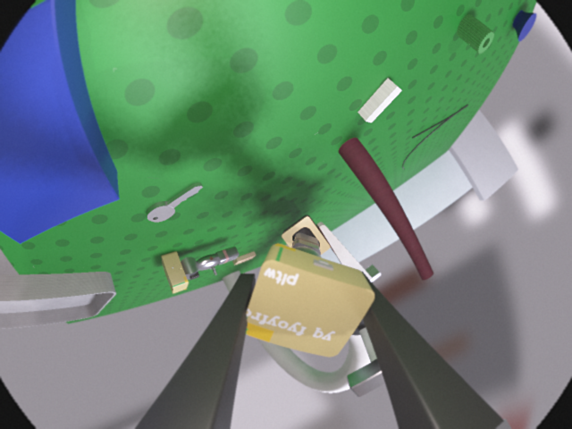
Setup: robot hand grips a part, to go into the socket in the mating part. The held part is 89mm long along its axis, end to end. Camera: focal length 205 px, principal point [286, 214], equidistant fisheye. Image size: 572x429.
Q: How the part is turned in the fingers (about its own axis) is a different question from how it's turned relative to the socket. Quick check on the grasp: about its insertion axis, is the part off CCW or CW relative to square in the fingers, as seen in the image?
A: CW
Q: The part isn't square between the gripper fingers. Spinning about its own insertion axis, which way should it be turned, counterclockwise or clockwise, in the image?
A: counterclockwise
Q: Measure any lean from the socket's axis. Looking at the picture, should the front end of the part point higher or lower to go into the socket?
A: lower
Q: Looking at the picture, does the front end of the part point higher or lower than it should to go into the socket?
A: higher
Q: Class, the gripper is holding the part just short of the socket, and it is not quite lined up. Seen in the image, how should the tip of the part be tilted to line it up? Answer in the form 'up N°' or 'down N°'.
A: down 10°
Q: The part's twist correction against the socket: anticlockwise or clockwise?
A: The twist correction is clockwise.
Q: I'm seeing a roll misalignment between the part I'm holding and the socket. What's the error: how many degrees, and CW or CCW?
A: 34° CCW
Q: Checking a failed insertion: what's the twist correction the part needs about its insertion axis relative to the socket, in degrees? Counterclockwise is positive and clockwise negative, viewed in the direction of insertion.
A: -34°
